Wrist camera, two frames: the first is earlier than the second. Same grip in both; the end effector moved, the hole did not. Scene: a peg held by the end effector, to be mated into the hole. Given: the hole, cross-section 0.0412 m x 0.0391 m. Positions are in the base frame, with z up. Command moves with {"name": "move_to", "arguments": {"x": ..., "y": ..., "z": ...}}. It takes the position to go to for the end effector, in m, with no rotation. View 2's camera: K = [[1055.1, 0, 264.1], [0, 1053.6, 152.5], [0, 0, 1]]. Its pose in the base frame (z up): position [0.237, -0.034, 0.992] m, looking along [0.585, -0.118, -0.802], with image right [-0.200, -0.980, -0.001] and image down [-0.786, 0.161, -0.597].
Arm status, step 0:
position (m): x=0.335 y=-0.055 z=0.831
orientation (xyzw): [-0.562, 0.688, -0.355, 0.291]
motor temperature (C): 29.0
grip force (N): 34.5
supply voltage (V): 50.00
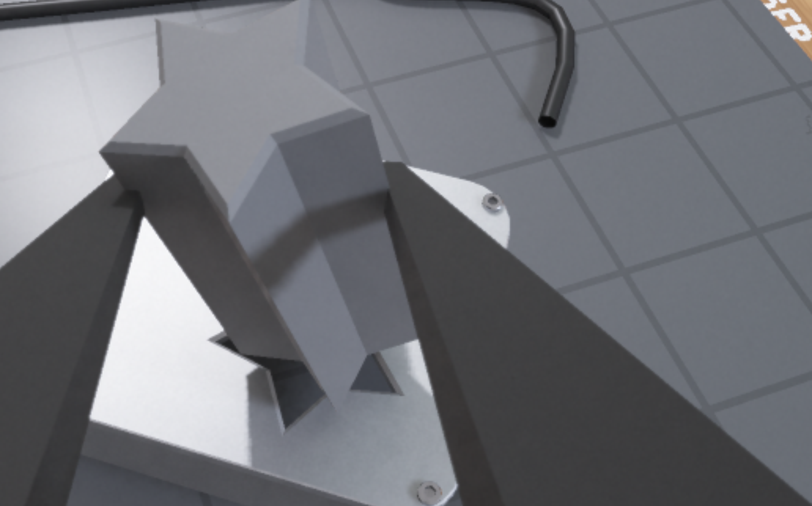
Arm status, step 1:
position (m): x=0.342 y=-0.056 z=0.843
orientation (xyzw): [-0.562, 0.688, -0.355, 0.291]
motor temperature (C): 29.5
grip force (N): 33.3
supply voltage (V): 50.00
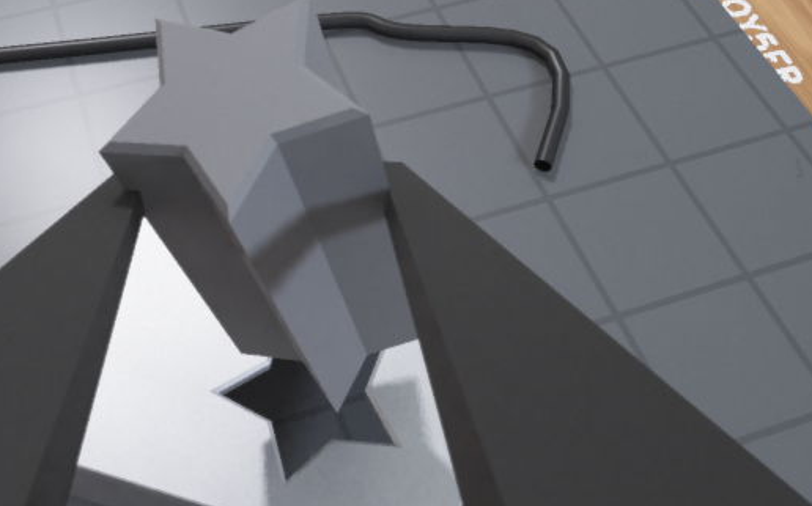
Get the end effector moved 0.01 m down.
{"name": "move_to", "arguments": {"x": 0.342, "y": -0.056, "z": 0.833}}
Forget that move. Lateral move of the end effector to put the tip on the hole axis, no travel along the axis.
{"name": "move_to", "arguments": {"x": 0.336, "y": -0.051, "z": 0.843}}
